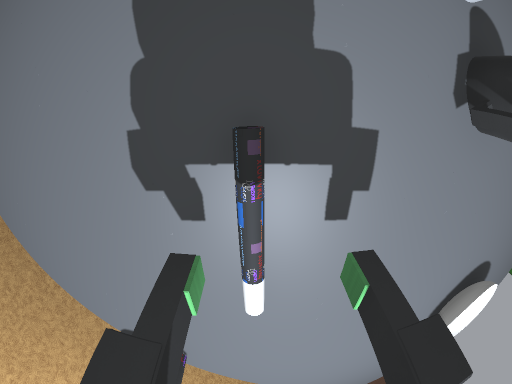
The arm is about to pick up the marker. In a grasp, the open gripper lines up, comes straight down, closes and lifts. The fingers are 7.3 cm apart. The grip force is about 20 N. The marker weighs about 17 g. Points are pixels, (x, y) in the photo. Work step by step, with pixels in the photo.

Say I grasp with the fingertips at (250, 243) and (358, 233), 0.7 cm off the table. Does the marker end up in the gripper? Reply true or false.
Way in: a finger hits the marker at (250, 261).
Answer: false
